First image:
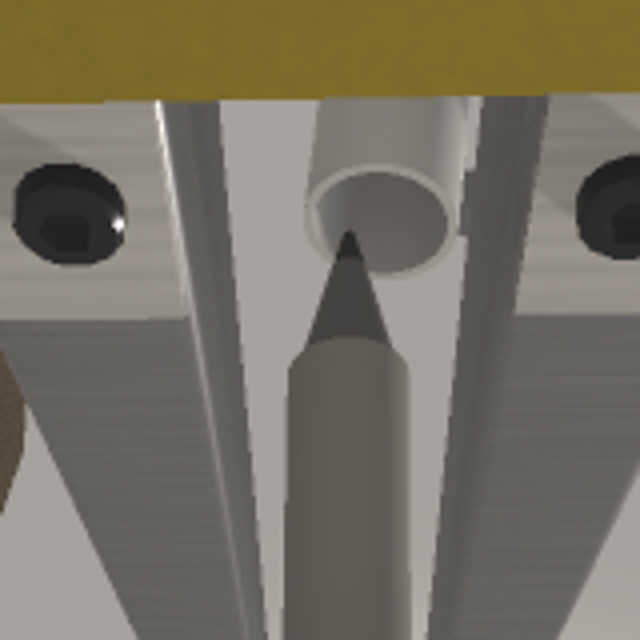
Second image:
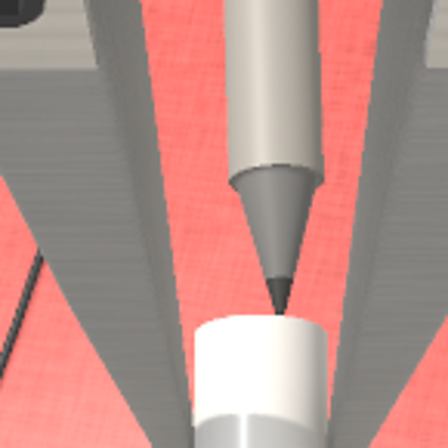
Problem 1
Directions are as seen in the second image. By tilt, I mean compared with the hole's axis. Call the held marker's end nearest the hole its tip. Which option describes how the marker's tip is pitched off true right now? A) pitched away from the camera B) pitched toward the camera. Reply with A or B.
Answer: A
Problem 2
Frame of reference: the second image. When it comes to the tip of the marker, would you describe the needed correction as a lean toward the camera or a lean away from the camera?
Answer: Toward
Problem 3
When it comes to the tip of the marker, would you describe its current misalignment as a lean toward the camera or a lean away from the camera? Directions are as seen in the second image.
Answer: Away
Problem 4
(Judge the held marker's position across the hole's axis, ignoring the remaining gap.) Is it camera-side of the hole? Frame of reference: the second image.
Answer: No.
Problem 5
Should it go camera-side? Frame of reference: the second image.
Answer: Yes.
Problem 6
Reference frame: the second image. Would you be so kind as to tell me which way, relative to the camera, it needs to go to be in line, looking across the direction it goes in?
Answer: Toward the camera
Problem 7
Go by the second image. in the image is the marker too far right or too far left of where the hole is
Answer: too far right
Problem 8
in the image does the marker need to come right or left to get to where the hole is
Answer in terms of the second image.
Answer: left
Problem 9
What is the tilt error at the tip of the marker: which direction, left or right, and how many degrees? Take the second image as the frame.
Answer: Right, 2°
